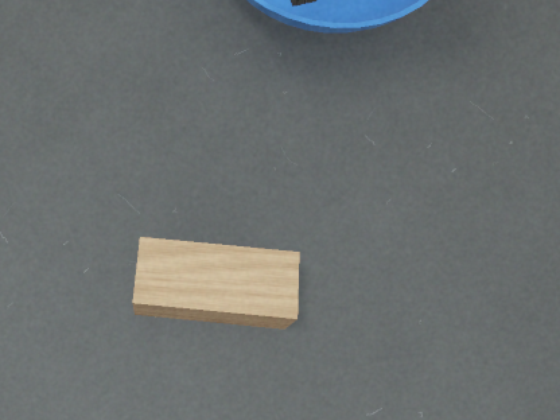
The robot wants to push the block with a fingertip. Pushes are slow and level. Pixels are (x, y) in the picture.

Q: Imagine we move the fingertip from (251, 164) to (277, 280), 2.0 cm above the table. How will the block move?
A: It slides, and turns clockwise by about 30° (seen from above).
